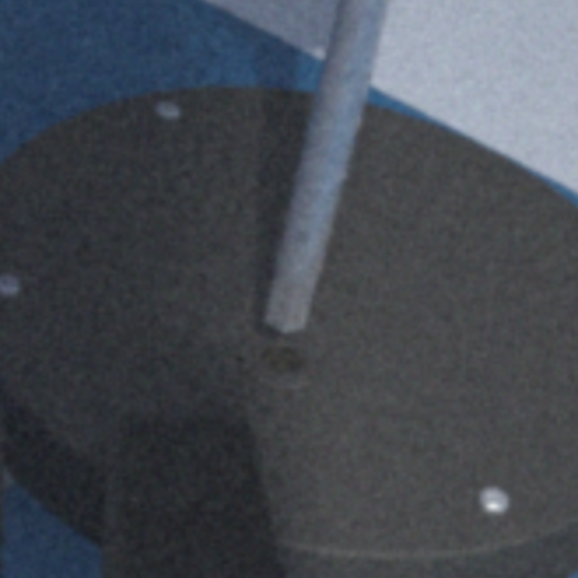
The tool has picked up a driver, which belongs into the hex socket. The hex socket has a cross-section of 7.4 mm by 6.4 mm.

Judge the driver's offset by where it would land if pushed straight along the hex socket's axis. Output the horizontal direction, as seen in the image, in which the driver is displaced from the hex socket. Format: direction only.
left
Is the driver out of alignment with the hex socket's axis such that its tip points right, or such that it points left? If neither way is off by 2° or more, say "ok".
ok
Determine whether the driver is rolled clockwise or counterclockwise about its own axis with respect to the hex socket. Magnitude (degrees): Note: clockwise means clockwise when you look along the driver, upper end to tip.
Unclear from this view: probably between 4.0° counterclockwise and 33.0° counterclockwise. I'd look again from closer, or from another side.
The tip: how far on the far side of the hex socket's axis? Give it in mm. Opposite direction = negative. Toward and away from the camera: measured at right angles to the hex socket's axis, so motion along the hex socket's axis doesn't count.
-6
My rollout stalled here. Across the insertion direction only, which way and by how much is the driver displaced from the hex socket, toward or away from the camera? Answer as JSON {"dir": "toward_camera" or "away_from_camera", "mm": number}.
{"dir": "toward_camera", "mm": 6}
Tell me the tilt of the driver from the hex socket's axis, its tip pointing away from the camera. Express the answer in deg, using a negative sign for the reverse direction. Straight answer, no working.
0.5
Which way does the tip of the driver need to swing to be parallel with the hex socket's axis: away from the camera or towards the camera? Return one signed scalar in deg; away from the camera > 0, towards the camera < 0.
-0.5
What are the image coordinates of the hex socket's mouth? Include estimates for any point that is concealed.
(282,357)
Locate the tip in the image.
(284,320)
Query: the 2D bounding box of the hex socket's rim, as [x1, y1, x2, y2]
[260, 343, 304, 372]
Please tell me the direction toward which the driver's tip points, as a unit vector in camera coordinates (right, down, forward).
[-0.09, 0.79, 0.60]
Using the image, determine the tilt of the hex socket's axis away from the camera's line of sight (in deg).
50.0°
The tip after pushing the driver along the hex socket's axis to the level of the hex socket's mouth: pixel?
(270,378)
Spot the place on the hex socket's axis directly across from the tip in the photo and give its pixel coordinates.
(296,299)
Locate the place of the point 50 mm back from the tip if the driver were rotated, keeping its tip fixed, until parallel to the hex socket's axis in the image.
(351,43)
